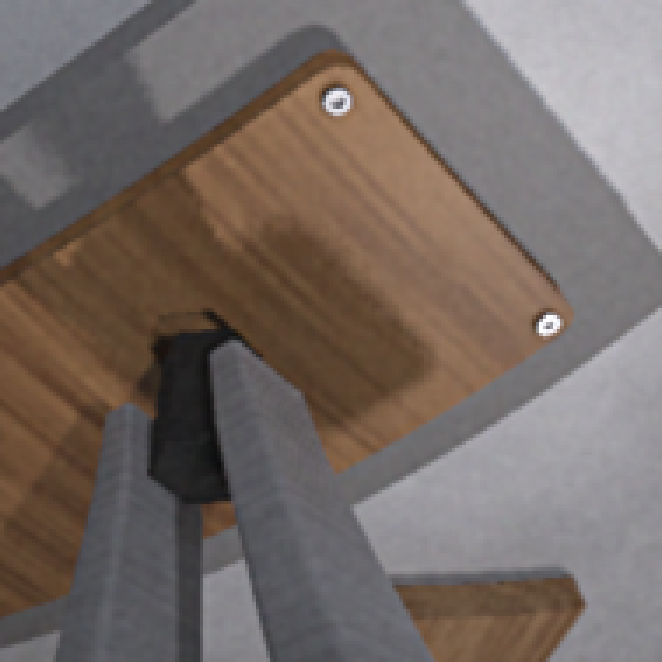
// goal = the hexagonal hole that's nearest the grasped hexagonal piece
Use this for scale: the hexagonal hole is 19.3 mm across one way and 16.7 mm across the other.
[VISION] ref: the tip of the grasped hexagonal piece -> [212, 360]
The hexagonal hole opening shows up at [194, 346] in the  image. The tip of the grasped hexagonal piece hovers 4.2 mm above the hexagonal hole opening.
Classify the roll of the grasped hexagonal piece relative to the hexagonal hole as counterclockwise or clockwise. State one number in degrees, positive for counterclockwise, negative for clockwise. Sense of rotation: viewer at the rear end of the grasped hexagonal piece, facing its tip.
0
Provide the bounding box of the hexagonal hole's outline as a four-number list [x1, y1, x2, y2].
[144, 310, 244, 379]
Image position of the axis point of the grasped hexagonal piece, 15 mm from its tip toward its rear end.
[208, 415]
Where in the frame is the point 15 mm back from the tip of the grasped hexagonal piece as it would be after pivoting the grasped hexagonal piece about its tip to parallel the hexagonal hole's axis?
[213, 414]
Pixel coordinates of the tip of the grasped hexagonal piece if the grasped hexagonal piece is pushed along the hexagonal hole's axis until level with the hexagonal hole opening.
[211, 346]
